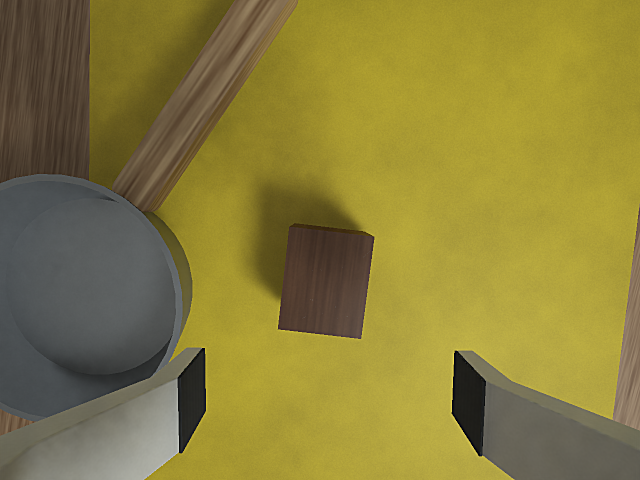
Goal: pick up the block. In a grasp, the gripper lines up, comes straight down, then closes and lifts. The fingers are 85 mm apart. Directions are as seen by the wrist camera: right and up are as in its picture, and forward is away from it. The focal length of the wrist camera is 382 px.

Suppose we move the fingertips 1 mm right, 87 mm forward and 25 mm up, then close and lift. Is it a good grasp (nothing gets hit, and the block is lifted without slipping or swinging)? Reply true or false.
true
